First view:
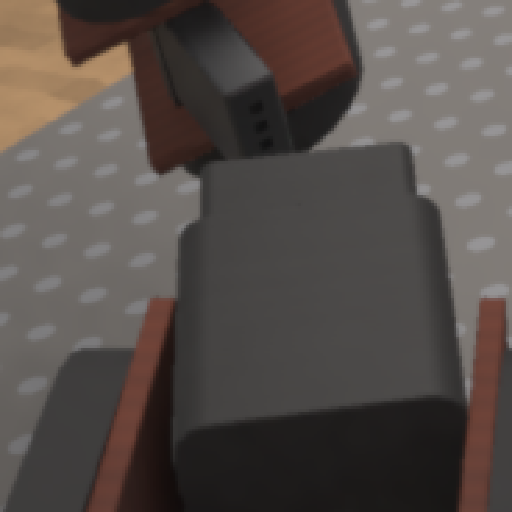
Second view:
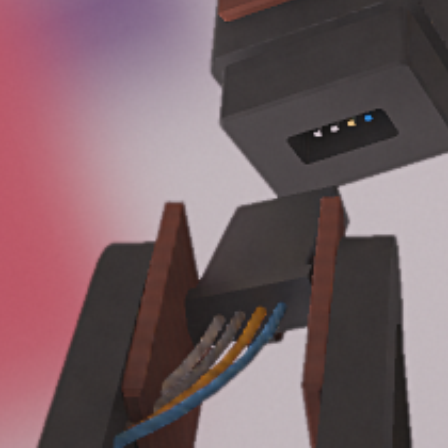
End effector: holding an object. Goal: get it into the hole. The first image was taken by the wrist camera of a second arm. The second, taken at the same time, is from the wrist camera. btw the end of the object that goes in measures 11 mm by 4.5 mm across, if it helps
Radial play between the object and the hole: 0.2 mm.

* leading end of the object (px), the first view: (263, 135)
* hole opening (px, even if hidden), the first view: (320, 257)
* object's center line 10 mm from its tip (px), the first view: (213, 74)
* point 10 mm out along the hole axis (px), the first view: (315, 176)
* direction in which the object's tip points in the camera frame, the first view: [0.57, 0.49, -0.66]
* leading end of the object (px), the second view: (293, 213)
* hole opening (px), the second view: (342, 136)
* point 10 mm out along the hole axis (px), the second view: (342, 211)
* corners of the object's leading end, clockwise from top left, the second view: (235, 205), (338, 183), (351, 222), (249, 243)
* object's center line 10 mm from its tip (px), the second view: (270, 267)
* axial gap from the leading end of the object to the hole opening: 11.6 mm
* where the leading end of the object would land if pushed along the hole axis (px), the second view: (296, 125)
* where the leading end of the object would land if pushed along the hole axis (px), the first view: (266, 229)
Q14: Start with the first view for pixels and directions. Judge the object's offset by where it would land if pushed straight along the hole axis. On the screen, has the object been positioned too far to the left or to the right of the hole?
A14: It has been positioned too far to the left.
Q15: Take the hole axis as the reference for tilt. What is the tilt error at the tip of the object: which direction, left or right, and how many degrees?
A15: Right, 24°
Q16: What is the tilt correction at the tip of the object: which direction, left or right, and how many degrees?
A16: Left, 24°
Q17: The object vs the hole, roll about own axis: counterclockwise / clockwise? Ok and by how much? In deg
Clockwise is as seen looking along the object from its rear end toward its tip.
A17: 5° clockwise
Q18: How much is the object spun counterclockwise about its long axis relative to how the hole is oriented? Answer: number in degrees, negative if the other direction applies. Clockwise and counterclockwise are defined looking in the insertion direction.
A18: -5
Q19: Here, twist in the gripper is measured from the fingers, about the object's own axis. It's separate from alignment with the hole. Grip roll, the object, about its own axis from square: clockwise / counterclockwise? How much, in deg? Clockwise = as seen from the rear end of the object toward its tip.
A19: 14° counterclockwise
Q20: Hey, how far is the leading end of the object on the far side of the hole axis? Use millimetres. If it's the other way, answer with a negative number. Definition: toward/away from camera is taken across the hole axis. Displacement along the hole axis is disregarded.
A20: -3.3
